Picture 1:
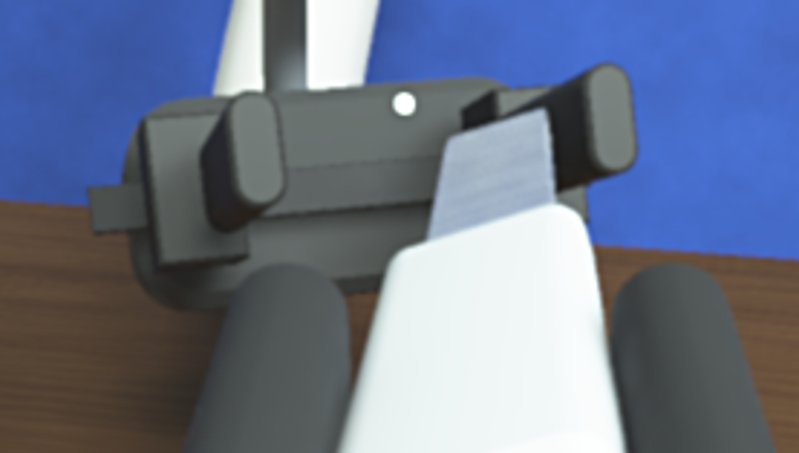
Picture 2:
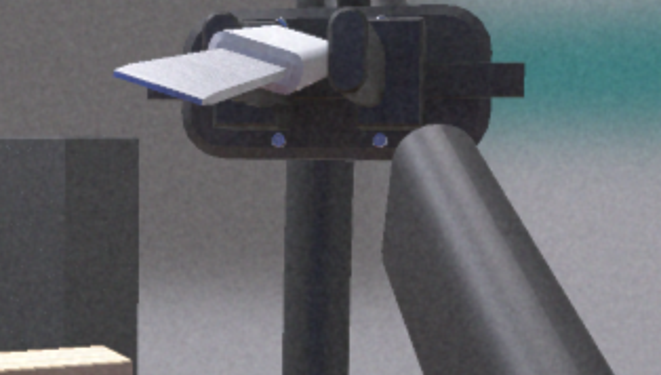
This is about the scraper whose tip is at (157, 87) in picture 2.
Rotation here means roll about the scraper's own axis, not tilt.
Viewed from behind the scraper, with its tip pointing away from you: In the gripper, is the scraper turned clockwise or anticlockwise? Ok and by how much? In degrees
Anticlockwise, 18°
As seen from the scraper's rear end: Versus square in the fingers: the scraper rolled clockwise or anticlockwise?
Anticlockwise
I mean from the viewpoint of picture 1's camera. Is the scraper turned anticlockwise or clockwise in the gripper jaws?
Anticlockwise
